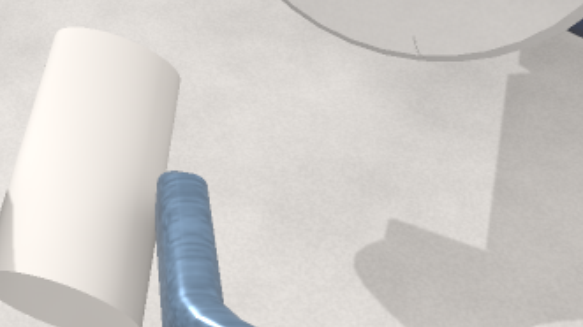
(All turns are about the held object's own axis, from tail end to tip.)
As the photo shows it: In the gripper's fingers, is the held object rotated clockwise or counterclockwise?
Clockwise
